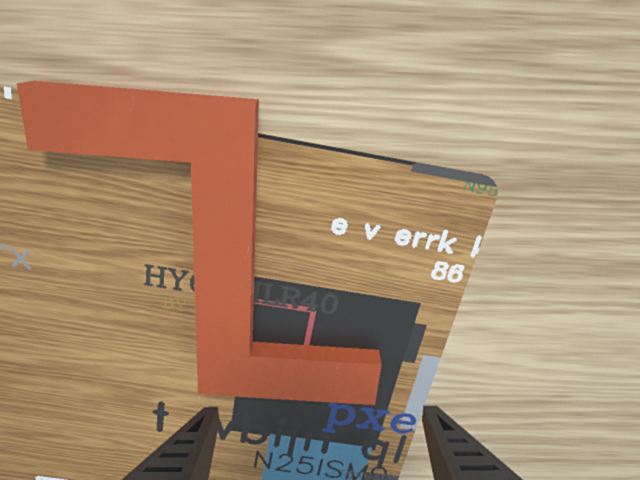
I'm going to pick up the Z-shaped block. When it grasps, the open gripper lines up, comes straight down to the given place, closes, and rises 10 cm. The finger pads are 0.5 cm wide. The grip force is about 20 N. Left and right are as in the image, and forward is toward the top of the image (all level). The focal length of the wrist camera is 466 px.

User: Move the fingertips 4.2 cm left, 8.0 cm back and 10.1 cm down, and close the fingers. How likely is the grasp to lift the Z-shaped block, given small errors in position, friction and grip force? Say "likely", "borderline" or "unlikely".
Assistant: unlikely
